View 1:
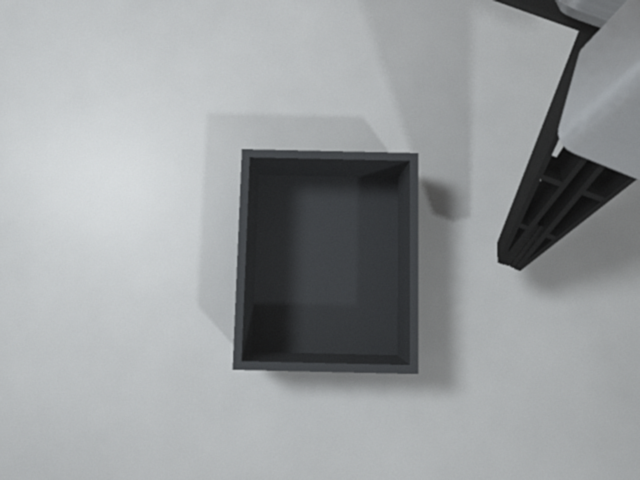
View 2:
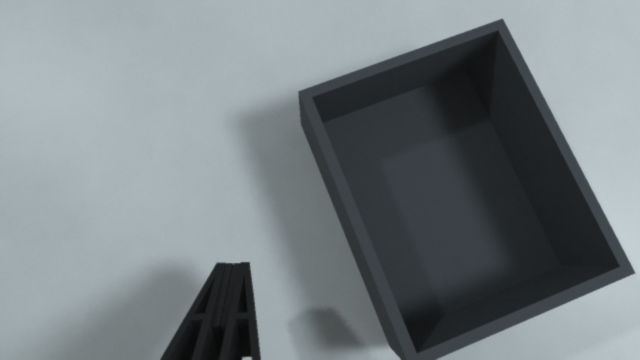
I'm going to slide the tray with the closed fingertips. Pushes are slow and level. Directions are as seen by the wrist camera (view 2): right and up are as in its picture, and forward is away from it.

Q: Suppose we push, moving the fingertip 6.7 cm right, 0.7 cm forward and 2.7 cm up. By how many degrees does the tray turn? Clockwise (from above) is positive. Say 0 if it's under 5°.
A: 0
